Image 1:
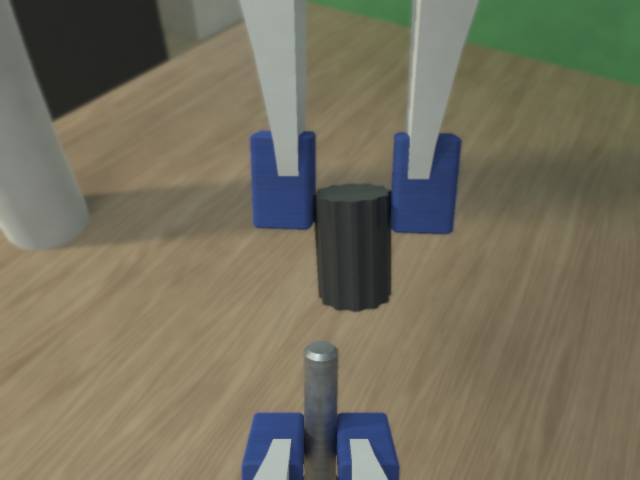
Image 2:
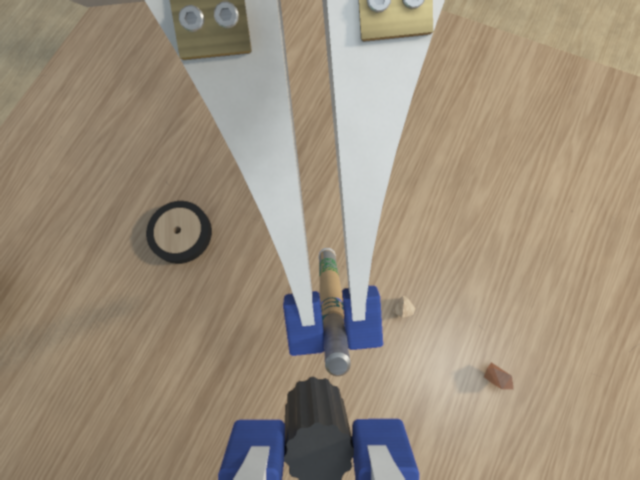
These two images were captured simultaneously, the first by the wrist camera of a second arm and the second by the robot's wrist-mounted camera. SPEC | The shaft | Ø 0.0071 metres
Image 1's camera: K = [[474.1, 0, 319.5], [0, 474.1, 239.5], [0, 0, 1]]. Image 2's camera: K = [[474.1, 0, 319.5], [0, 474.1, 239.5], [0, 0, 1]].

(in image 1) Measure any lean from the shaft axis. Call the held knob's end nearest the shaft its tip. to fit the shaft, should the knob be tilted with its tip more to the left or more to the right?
left

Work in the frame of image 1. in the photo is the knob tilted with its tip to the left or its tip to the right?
right

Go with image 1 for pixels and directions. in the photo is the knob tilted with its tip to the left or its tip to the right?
right

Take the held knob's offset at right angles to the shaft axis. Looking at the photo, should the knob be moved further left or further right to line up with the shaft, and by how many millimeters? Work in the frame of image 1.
Further left, 6.6 mm

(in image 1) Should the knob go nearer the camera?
Yes
